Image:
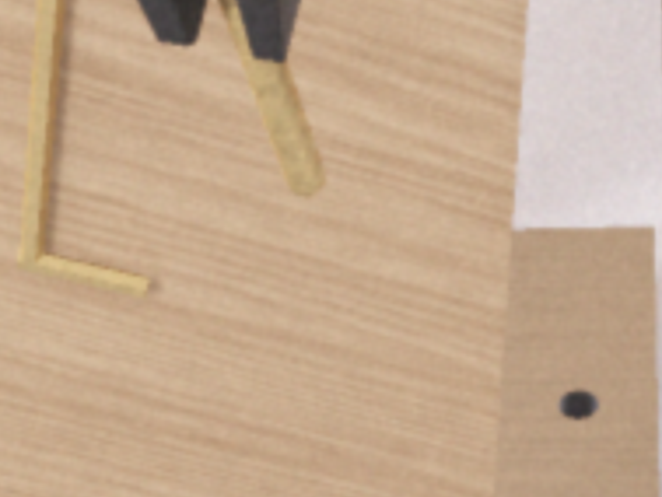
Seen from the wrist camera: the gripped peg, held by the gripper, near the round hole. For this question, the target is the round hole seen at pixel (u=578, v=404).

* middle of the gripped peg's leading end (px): (311, 191)
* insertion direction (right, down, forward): [0.07, 0.65, 0.76]
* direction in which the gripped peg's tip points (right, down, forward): [0.19, 0.59, 0.79]
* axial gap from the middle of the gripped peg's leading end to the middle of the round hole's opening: 25 mm
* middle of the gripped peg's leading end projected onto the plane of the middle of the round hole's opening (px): (342, 355)

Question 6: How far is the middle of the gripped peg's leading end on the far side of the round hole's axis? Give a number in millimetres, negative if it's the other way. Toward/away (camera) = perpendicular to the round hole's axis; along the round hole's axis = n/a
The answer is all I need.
13

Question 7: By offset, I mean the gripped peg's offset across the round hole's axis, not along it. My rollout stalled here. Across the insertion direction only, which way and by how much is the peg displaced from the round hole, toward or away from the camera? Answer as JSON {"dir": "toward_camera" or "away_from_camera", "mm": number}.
{"dir": "away_from_camera", "mm": 13}

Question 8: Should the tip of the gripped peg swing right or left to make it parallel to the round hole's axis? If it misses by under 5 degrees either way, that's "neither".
left

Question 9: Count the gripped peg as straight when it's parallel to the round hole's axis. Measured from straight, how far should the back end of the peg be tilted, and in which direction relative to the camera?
3°, away from the camera

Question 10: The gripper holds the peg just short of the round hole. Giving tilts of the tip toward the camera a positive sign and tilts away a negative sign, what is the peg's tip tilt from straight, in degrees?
-3°
